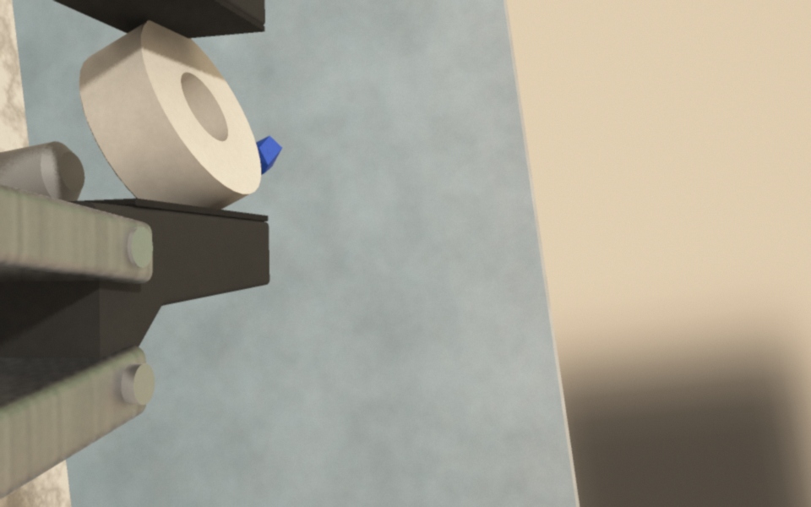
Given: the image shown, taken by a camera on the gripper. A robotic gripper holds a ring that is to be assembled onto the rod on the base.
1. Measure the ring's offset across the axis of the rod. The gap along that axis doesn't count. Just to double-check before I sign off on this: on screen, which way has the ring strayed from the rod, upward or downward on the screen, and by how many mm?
Upward, 2.6 mm
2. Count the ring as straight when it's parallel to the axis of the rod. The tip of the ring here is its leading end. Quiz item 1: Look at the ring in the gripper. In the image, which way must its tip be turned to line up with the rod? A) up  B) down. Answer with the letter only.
A
